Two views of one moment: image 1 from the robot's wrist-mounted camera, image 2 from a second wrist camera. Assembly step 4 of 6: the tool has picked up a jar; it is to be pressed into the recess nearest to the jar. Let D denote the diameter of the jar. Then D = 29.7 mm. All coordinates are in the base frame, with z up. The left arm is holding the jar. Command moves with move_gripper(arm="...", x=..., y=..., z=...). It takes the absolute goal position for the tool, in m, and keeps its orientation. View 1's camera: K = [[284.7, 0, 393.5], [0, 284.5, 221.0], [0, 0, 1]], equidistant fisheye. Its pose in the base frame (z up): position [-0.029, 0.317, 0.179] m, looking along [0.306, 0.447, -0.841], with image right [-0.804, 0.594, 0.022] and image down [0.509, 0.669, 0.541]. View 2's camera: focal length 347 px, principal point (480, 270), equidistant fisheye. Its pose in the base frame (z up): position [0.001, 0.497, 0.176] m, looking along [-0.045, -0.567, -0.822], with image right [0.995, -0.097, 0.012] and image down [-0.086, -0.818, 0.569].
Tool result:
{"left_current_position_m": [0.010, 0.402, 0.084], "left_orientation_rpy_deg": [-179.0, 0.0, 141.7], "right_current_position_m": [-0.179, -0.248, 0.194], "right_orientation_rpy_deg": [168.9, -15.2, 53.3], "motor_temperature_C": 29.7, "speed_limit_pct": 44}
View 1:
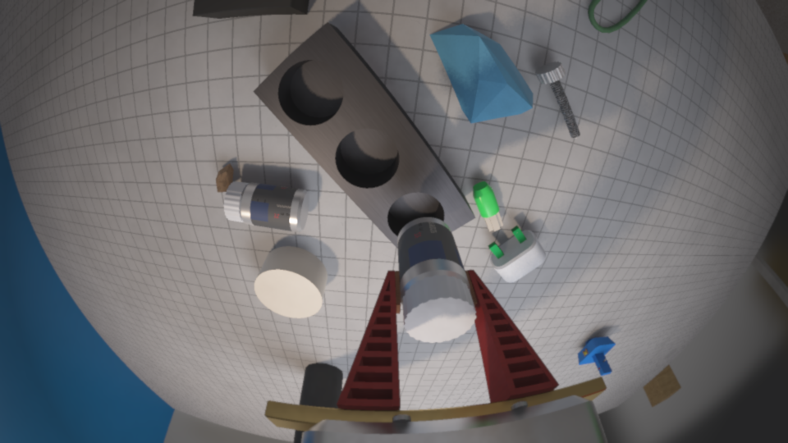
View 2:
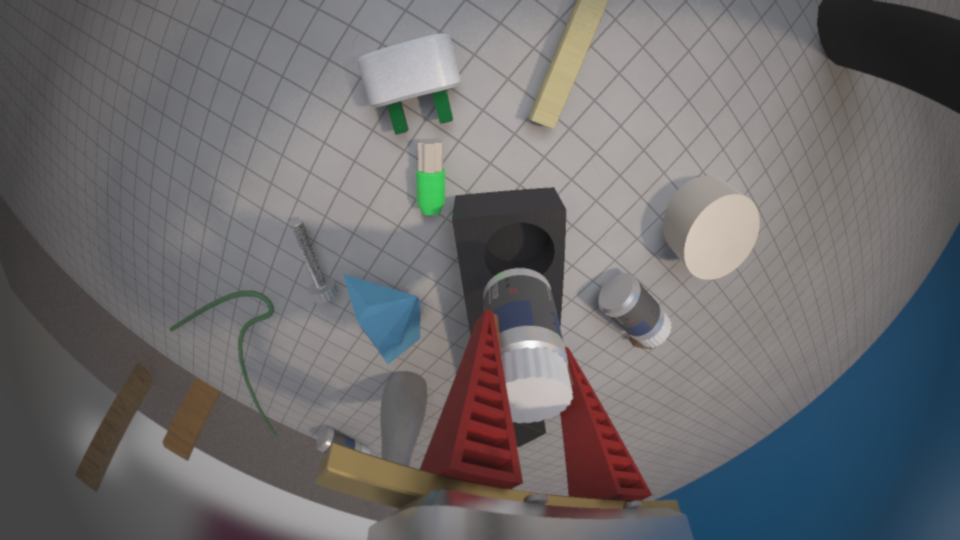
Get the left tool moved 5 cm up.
move_gripper(arm="left", x=0.010, y=0.402, z=0.134)
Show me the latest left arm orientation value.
[-179.0, 0.0, 141.7]
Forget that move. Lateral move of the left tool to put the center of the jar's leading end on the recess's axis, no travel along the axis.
move_gripper(arm="left", x=0.014, y=0.404, z=0.084)
